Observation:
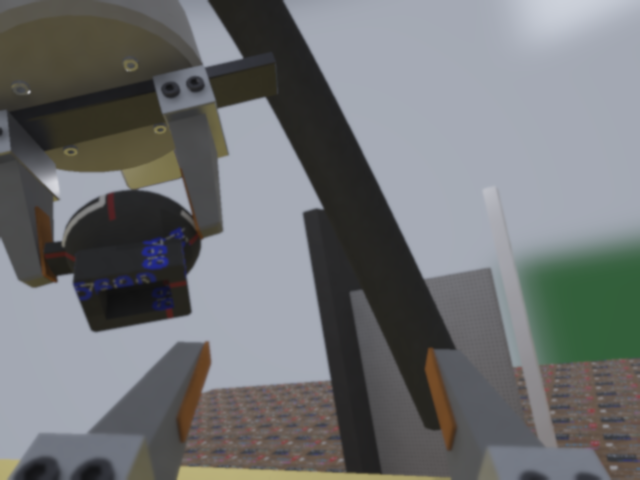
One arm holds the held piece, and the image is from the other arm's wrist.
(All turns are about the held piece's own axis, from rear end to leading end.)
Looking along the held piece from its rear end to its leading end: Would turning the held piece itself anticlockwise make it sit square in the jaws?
no

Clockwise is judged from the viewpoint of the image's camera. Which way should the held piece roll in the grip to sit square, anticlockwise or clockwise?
anticlockwise
